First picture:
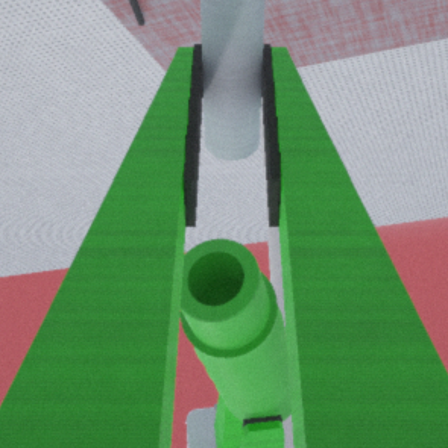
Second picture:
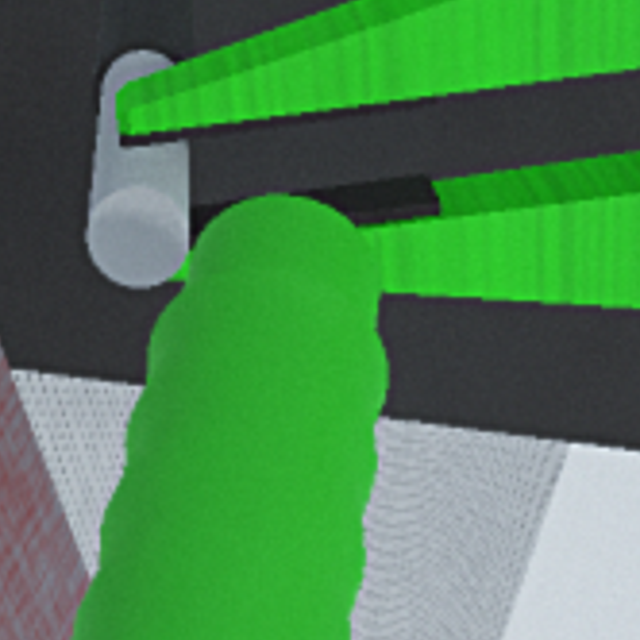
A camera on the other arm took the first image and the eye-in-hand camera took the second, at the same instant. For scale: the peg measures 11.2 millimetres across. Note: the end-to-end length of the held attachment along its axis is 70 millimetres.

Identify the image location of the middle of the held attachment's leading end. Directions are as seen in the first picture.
(215, 278)
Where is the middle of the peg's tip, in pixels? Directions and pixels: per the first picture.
(231, 141)
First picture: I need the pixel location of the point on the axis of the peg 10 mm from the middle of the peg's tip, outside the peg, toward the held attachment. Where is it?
(231, 175)
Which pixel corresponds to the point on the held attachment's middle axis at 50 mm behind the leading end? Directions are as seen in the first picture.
(252, 363)
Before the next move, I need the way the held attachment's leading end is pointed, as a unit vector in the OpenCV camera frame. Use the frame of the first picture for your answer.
[-0.17, -0.66, -0.73]
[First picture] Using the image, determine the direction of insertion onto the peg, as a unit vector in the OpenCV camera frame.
[0.00, -0.79, -0.61]
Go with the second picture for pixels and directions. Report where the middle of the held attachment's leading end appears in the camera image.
(285, 279)
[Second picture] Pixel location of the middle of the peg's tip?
(138, 238)
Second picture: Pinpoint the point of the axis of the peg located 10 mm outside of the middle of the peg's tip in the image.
(137, 273)
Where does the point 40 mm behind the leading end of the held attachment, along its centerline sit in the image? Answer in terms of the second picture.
(231, 555)
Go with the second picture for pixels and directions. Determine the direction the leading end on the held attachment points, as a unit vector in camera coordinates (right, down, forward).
[0.12, -0.74, 0.66]
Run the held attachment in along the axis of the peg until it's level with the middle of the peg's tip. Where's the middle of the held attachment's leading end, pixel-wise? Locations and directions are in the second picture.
(273, 191)
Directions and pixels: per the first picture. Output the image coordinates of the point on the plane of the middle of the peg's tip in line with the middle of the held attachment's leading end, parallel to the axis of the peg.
(214, 197)
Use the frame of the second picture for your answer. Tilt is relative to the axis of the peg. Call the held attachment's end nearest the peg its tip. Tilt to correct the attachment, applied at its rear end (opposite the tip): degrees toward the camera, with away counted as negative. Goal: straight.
11.2°
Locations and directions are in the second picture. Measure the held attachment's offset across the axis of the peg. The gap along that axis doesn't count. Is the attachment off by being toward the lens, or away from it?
Toward the lens, 4.5 mm.
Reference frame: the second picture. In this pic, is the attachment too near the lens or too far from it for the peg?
Too near
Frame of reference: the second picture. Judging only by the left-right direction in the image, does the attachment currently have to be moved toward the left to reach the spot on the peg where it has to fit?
Yes
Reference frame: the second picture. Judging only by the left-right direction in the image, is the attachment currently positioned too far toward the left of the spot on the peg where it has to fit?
No
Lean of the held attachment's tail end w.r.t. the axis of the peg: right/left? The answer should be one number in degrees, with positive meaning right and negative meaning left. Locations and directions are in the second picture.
-9.2
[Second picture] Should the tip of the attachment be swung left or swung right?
It should be swung left.
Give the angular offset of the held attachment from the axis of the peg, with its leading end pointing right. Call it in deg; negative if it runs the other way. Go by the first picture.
-10.3
